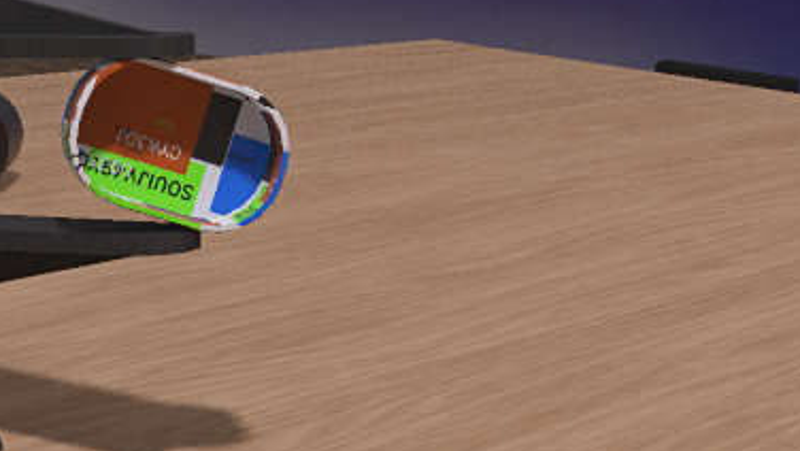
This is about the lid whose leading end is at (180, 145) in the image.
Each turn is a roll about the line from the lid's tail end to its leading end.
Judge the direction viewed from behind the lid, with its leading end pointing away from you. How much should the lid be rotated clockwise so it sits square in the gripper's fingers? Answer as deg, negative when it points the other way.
+20

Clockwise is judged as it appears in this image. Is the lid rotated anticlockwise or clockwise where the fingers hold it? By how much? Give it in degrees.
Clockwise, 20°

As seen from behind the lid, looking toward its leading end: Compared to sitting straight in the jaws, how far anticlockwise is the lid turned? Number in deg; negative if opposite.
+20
